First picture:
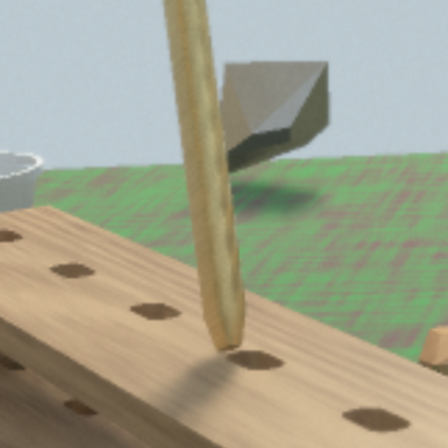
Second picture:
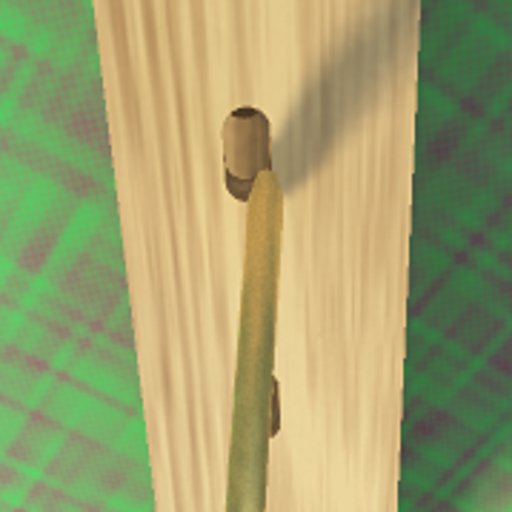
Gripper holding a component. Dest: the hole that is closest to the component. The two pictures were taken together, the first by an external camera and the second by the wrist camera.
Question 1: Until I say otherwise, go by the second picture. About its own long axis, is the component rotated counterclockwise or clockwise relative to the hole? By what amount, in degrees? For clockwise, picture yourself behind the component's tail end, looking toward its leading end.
clockwise, 6°
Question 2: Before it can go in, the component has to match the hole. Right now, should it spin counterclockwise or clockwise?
counterclockwise
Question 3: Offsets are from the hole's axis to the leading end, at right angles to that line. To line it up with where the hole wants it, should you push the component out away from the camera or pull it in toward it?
Pull in
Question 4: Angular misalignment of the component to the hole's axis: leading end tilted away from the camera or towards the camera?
towards
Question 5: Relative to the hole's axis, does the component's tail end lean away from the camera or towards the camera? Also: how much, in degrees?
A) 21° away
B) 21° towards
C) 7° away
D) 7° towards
A
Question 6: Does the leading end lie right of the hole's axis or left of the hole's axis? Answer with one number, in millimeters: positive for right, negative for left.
2
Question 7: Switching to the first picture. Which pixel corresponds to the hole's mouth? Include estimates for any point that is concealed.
(254, 360)
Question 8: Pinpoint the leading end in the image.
(229, 348)
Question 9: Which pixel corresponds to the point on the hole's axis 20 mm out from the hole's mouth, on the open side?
(239, 186)
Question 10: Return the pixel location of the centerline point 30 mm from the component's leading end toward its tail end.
(196, 91)
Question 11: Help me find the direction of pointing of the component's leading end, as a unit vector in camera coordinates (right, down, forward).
[0.13, 0.99, -0.11]
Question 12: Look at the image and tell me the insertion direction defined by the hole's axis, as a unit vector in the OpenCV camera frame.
[0.09, 0.96, 0.27]
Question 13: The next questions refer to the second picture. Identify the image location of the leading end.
(266, 188)
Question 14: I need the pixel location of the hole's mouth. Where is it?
(247, 155)
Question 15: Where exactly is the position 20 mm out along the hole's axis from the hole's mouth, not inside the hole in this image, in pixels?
(254, 259)
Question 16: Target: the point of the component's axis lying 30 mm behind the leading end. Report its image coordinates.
(248, 444)
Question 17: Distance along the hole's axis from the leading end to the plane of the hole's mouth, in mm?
1 mm
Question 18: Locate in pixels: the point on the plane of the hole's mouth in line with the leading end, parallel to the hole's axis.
(265, 183)
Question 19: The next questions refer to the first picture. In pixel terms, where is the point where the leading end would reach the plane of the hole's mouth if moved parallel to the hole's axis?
(230, 357)
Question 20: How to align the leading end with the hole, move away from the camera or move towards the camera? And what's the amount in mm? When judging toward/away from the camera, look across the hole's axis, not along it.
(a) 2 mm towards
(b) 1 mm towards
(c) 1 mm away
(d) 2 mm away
a
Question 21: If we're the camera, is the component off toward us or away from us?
away from us
